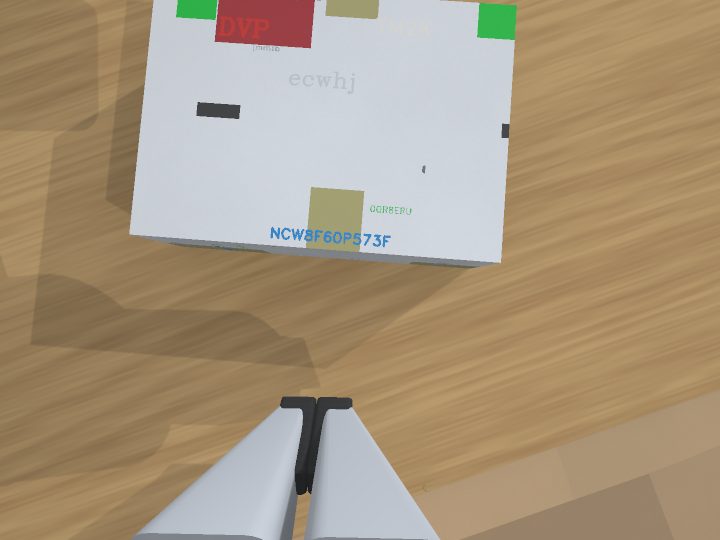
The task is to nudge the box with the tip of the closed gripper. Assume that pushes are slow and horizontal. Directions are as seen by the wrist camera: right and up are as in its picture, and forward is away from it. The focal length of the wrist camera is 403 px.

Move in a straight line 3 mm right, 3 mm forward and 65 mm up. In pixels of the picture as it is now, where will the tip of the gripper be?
(327, 173)

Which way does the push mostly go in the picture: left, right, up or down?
up

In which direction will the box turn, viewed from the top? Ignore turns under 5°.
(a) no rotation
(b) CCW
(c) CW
a

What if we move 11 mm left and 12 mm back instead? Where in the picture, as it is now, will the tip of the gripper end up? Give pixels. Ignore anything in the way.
(266, 423)

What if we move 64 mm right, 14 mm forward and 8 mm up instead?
(528, 364)

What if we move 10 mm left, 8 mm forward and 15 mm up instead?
(286, 346)

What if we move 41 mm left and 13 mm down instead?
(167, 455)
